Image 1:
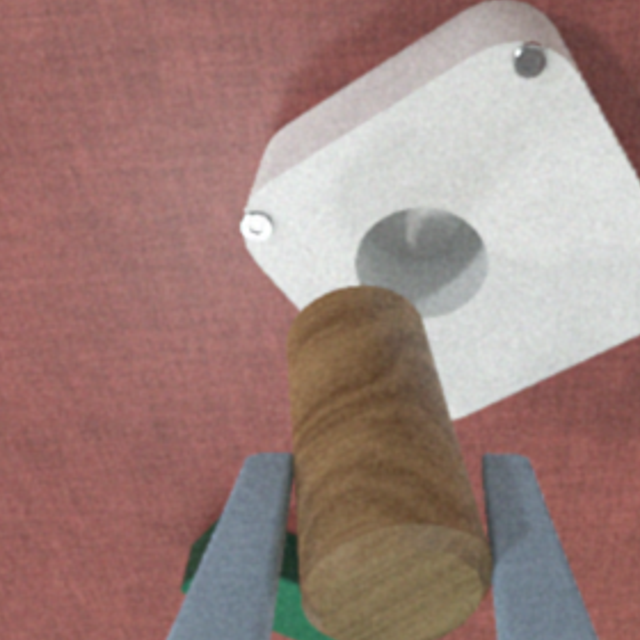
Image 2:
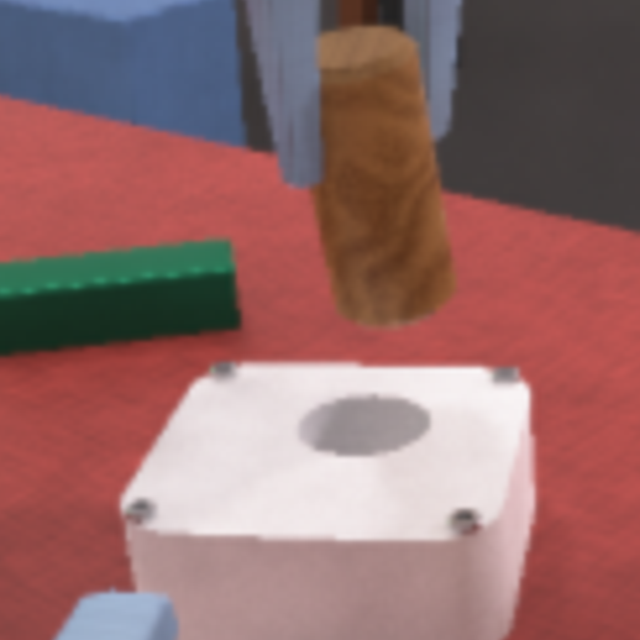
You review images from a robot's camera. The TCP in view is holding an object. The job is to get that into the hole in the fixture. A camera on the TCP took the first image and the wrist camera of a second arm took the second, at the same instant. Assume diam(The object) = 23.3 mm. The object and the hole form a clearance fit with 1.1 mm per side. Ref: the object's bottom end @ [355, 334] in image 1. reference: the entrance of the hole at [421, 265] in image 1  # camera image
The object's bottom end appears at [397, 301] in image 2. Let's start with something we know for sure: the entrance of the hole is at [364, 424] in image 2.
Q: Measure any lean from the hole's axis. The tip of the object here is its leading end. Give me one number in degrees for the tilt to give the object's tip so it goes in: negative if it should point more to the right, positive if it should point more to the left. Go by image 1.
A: -9°
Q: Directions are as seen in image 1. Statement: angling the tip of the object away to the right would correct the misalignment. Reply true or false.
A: true
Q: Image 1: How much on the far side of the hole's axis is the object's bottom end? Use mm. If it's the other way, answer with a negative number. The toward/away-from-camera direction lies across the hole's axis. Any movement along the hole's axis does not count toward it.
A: 0.6
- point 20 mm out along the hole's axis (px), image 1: [423, 331]
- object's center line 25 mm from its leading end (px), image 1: [374, 442]
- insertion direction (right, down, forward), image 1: [-0.01, -0.56, 0.83]
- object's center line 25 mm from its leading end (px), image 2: [373, 180]
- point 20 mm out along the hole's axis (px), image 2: [355, 325]
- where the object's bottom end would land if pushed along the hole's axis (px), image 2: [404, 402]
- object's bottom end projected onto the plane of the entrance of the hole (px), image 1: [361, 266]
